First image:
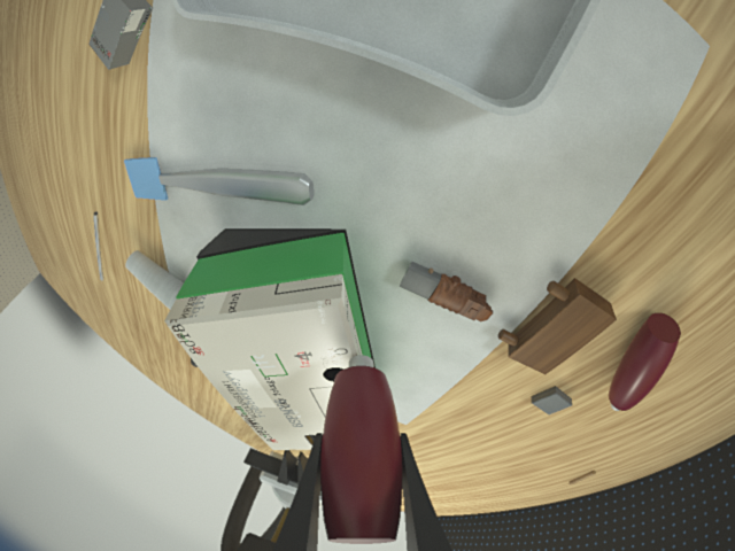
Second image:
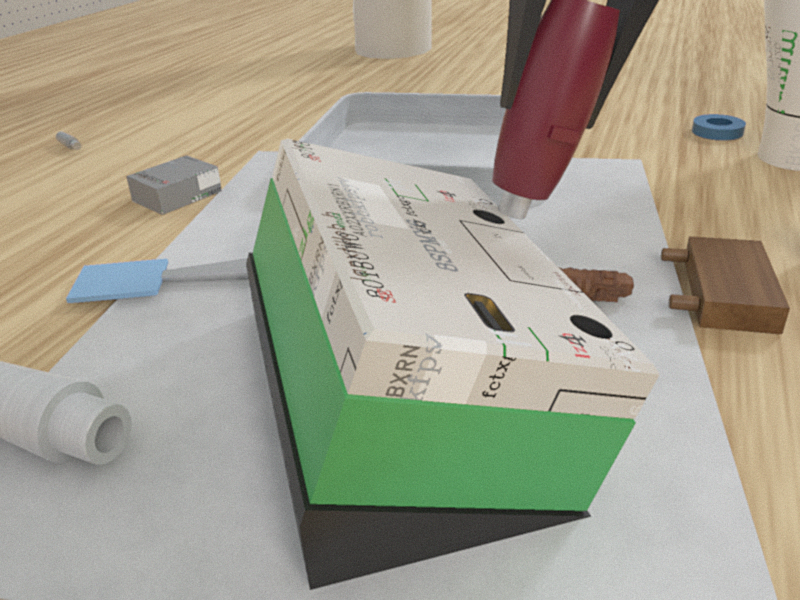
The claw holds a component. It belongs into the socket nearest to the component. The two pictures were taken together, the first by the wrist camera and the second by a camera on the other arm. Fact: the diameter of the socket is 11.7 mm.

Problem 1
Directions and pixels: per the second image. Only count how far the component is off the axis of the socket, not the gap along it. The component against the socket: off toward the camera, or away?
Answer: away
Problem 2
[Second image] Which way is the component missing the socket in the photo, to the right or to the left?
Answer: It's missing it to the right.
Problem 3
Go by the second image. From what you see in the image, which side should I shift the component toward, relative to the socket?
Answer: The left
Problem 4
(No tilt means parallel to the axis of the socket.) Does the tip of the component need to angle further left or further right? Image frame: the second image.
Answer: Further left
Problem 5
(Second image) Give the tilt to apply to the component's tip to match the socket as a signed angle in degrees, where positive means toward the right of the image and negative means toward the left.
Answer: -2°
